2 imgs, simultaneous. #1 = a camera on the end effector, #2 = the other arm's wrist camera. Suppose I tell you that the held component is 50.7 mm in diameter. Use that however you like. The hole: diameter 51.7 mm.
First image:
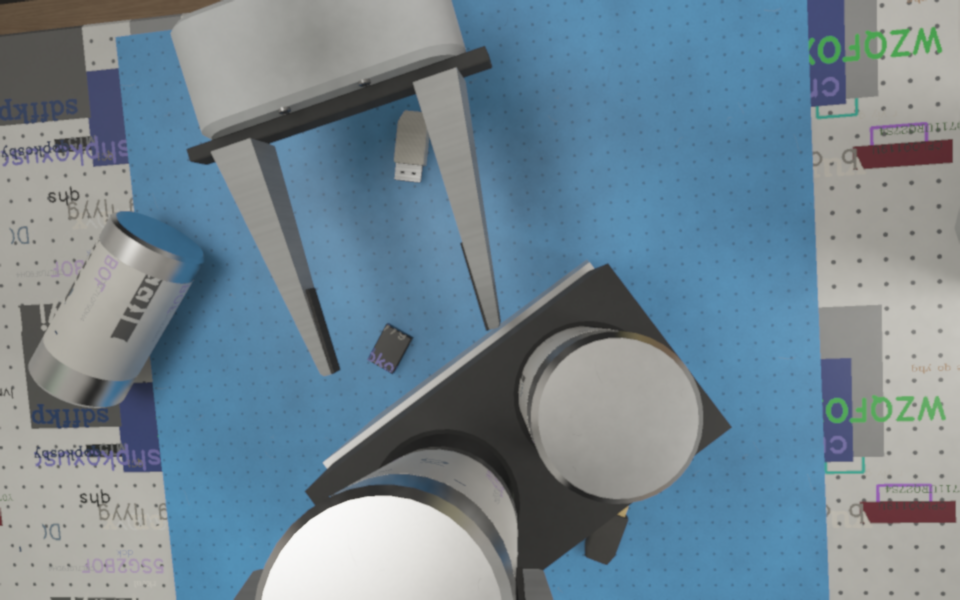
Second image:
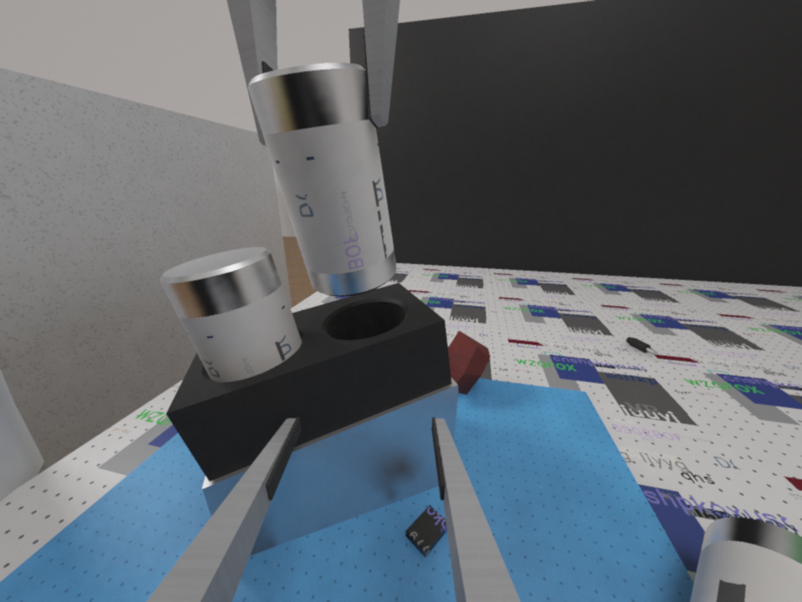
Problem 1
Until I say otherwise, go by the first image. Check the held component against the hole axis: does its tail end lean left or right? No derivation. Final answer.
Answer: left
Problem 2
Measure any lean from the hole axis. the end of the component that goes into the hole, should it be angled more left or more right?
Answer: left
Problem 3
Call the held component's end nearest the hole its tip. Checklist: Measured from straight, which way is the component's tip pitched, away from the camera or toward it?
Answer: The tip is pitched 6° away from the camera.
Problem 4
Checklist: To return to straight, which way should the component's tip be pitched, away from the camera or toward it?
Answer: The tip should be pitched 6° toward the camera.
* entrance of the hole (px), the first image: [444, 504]
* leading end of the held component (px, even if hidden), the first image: [440, 524]
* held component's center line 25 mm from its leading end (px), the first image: [430, 541]
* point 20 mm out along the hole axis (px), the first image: [441, 521]
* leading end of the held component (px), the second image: [355, 276]
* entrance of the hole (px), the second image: [365, 316]
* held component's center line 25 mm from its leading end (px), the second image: [345, 236]
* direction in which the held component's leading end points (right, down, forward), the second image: [0.13, 0.85, 0.52]
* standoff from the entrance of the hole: 27.9 mm
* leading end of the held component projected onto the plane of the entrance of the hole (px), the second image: [364, 317]
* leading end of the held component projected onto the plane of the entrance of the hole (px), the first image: [444, 501]
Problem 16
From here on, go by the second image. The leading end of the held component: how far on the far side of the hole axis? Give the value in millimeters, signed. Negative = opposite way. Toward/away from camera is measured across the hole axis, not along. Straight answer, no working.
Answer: -1.0
